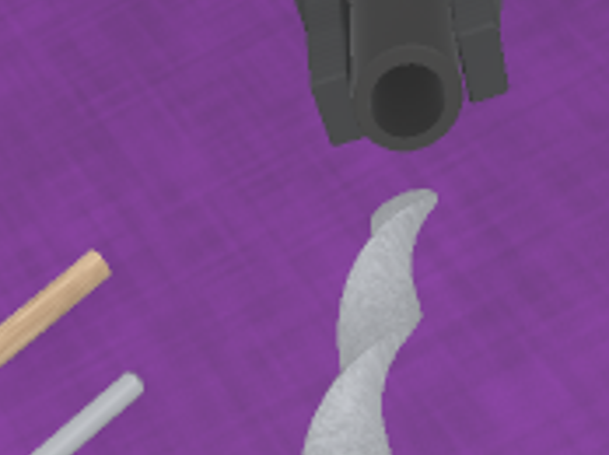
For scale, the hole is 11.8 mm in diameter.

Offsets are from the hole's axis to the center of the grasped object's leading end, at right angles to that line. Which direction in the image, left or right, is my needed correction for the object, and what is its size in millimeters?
Right, 2 mm
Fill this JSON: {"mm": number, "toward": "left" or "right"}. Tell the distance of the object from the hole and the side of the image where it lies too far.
{"mm": 2, "toward": "left"}
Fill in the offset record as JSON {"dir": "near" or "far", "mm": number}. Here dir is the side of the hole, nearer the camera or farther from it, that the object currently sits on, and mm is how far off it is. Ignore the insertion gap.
{"dir": "far", "mm": 4}
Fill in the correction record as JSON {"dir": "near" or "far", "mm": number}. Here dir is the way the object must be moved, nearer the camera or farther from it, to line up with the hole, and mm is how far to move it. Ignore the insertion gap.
{"dir": "near", "mm": 4}
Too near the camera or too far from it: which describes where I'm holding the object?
Too far from it.
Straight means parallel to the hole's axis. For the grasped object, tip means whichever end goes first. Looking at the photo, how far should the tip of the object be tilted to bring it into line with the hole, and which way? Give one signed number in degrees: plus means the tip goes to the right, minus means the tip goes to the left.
-10°
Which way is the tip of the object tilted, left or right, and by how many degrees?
Right, 10 degrees
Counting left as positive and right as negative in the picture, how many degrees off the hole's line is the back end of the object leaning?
10°
